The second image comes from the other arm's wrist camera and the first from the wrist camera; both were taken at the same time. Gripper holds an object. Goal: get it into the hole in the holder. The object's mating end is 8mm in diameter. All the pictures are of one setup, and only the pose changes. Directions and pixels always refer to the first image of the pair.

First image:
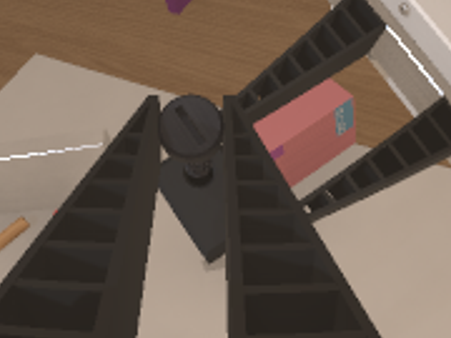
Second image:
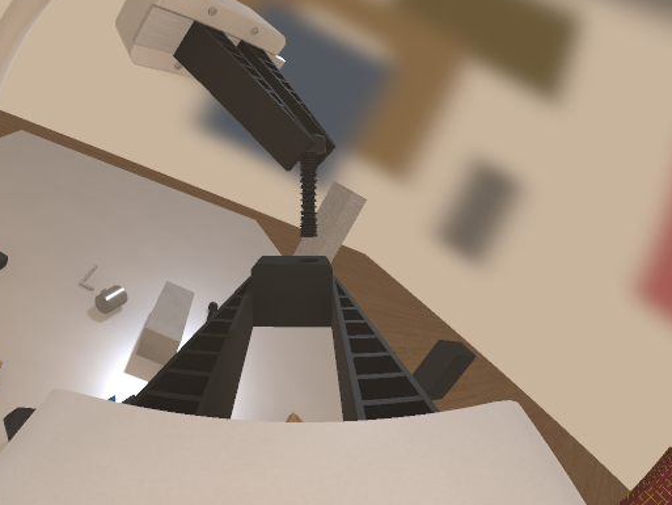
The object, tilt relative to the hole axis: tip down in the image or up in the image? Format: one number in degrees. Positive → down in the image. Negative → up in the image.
0
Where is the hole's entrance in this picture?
x=199, y=172
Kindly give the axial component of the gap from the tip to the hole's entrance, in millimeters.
10.6 mm

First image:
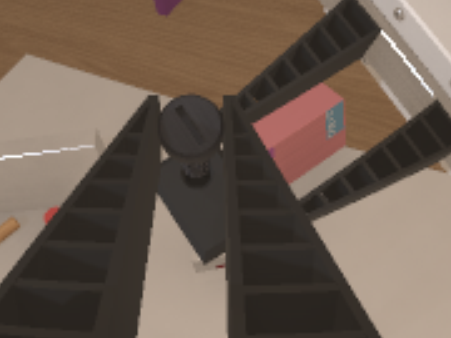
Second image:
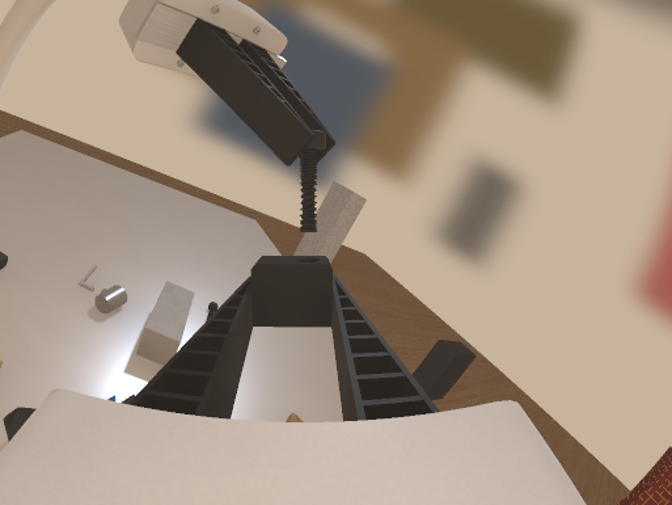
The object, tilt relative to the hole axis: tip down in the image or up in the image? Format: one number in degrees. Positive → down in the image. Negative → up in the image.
0
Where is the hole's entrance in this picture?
x=197, y=173
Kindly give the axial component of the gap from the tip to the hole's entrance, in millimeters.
12.6 mm

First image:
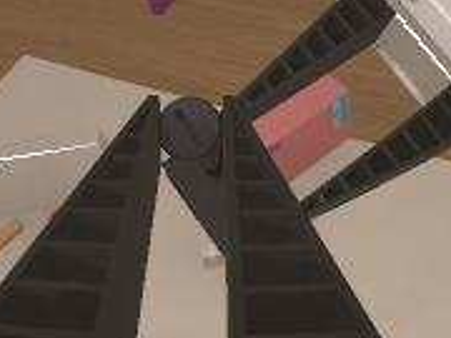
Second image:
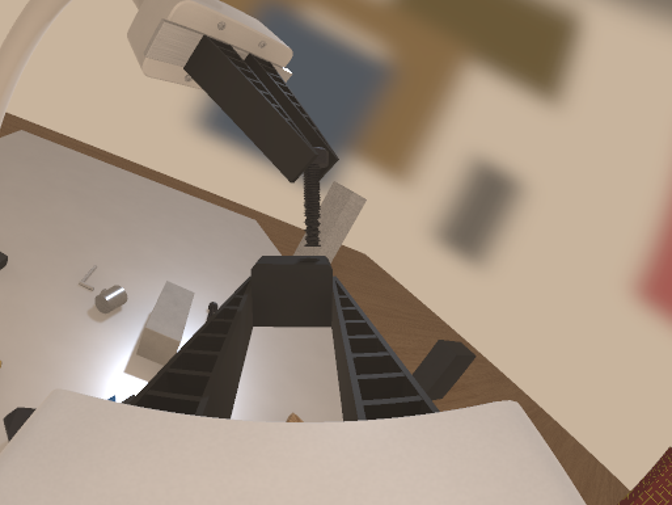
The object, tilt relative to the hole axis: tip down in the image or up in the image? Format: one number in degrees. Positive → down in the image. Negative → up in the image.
-4
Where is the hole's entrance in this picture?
x=216, y=162
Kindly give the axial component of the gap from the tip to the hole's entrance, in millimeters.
5.8 mm

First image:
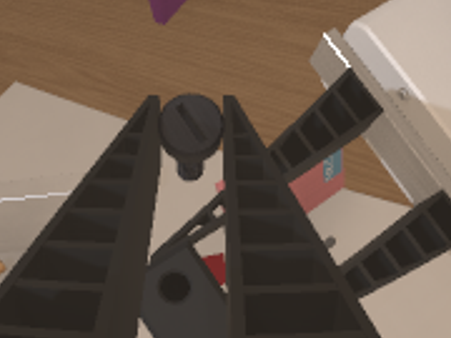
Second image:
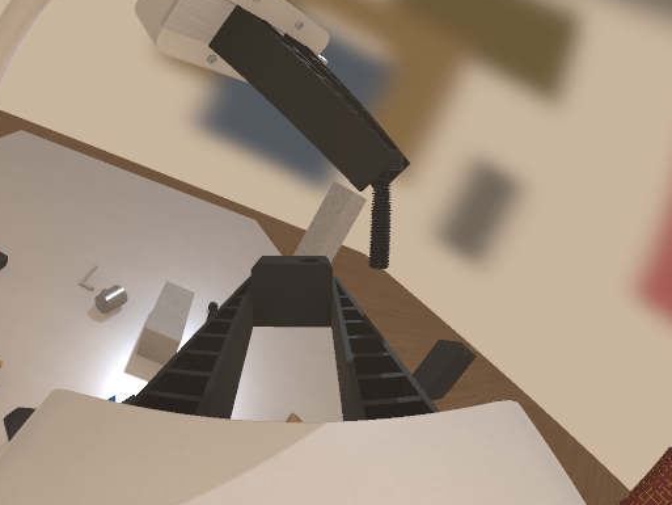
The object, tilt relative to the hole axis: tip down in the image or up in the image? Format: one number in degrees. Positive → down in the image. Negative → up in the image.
2
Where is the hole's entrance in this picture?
x=175, y=287
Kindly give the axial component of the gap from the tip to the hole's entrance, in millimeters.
1.4 mm
